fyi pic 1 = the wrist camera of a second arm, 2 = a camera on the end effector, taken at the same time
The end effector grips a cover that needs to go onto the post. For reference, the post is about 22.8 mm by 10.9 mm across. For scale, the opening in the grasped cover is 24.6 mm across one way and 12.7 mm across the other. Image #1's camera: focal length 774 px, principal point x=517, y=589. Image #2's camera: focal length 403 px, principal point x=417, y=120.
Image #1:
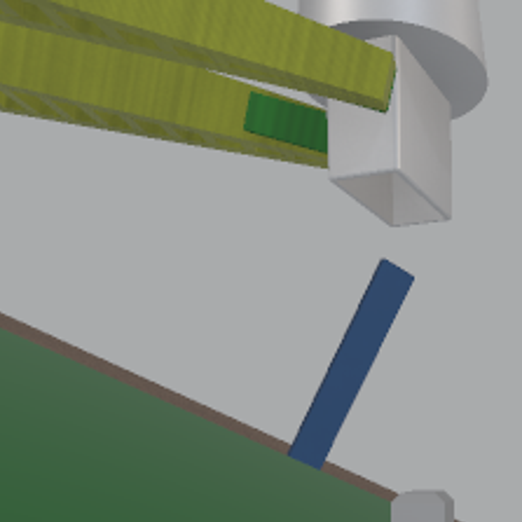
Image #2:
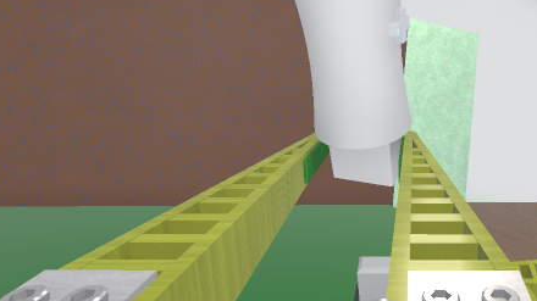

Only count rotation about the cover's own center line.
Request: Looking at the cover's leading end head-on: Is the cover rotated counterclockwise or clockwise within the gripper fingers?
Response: counterclockwise

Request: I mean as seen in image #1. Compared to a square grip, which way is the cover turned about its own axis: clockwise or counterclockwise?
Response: counterclockwise

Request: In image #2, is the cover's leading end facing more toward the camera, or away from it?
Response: away

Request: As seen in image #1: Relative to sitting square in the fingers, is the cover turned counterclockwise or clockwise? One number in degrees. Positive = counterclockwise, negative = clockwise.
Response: 18
